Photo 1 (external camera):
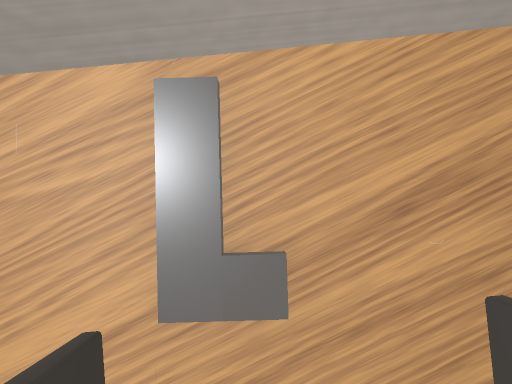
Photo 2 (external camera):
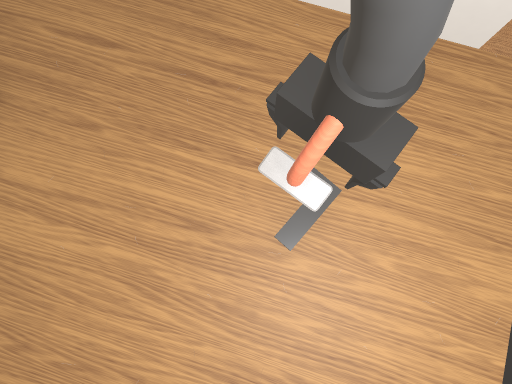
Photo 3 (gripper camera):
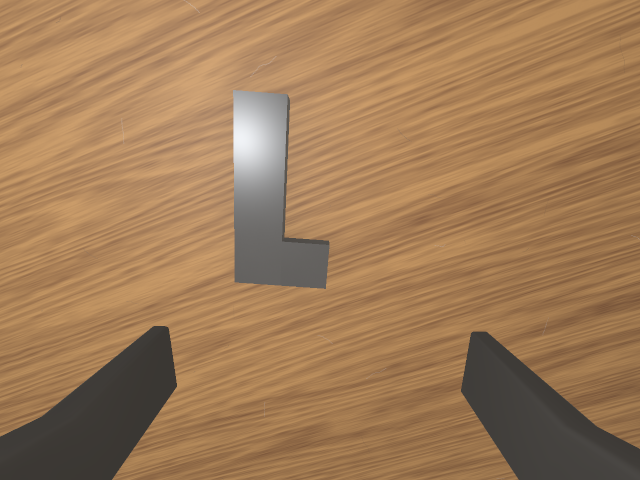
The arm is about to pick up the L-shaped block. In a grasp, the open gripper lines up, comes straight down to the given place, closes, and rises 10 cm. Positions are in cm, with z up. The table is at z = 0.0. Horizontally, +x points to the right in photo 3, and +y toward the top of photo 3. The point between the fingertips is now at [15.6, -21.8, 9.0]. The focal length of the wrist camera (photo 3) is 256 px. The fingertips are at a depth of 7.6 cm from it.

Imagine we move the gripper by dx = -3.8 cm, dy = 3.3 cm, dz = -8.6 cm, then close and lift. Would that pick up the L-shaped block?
Yes.

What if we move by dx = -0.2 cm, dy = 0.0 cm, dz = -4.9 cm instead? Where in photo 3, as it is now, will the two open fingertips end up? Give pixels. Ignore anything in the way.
[226, 288] and [406, 291]

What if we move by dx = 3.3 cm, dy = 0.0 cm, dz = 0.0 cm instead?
[283, 358] and [576, 363]

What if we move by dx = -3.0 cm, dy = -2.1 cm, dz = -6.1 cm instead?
[186, 314] and [344, 316]

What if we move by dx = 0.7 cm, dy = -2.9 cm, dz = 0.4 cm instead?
[201, 446] and [480, 451]

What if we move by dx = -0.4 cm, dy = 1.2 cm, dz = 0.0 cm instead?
[154, 321] and [458, 326]

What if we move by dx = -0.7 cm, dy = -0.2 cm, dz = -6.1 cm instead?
[224, 282] and [389, 285]
